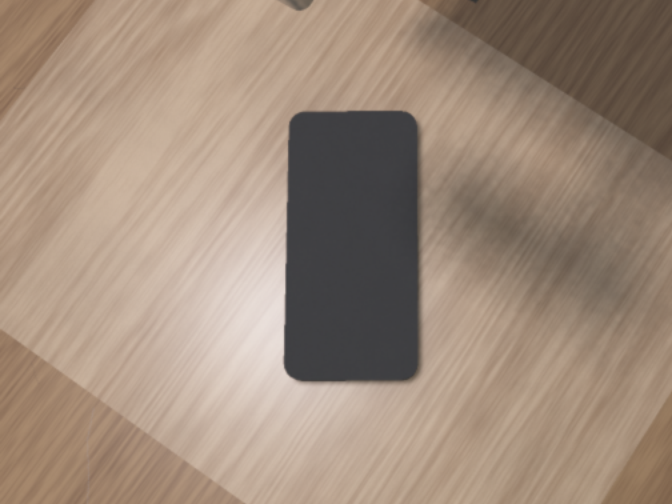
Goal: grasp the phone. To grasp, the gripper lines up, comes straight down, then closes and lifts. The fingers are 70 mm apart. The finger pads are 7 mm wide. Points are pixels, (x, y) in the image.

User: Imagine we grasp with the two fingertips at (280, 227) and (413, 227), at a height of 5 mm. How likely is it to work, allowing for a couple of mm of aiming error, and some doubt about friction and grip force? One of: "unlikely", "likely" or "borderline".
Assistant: borderline
